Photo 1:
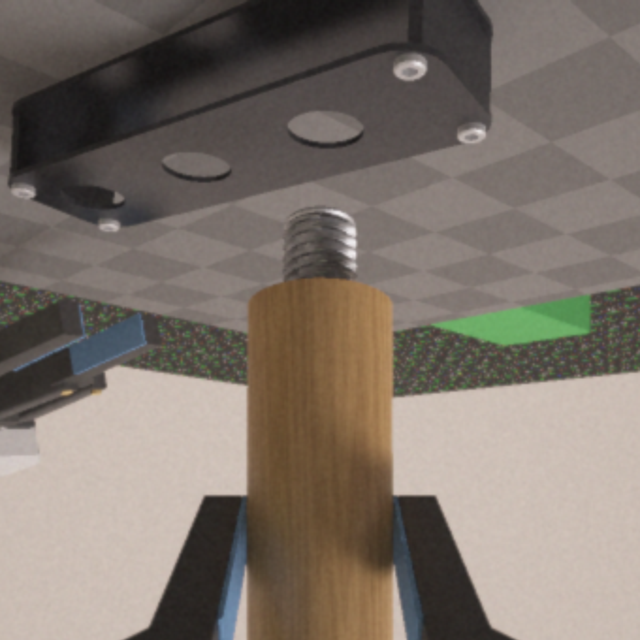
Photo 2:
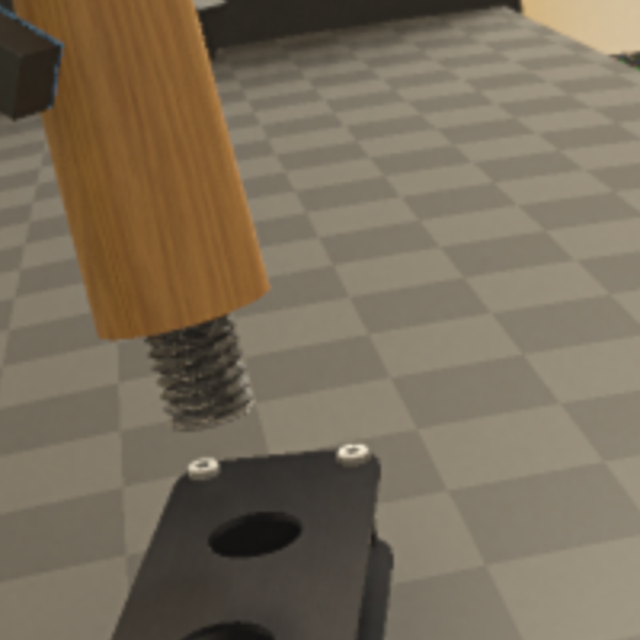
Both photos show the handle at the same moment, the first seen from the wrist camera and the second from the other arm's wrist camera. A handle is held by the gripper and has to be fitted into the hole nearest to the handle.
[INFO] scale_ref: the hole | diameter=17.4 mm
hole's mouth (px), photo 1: x=325, y=130
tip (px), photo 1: x=319, y=223
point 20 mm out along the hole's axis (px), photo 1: x=322, y=218
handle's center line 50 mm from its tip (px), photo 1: x=319, y=451
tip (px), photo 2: x=212, y=416
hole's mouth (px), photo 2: x=254, y=534
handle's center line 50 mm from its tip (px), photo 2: x=137, y=138
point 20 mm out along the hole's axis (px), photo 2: x=235, y=433
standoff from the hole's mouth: 22.8 mm
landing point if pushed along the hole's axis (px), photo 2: x=234, y=531
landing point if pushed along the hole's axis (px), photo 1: x=323, y=120

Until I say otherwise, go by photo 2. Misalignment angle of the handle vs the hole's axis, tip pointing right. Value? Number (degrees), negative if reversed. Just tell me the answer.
5

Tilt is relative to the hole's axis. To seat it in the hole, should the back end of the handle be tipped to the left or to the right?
right

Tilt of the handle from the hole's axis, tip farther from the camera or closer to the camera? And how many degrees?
closer, 7°

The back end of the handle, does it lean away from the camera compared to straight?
Yes

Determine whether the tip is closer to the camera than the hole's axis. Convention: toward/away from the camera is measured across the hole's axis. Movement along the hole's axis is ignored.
no

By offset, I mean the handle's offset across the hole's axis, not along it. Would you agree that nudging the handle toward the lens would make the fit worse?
No
